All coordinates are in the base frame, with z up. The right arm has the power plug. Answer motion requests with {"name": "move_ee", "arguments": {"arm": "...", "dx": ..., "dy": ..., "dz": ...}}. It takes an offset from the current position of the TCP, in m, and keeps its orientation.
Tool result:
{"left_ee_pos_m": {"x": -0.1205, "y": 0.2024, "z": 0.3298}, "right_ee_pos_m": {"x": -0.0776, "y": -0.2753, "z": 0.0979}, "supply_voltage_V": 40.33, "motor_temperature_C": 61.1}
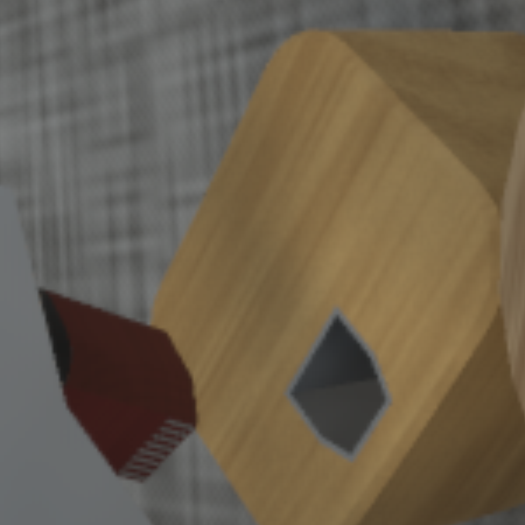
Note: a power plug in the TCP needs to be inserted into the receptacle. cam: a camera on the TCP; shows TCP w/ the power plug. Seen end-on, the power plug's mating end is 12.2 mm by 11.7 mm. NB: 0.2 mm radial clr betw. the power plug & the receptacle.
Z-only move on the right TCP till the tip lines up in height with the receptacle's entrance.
{"name": "move_ee", "arguments": {"arm": "right", "dx": 0.0000, "dy": 0.0000, "dz": -0.0284}}
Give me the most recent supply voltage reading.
40.33 V
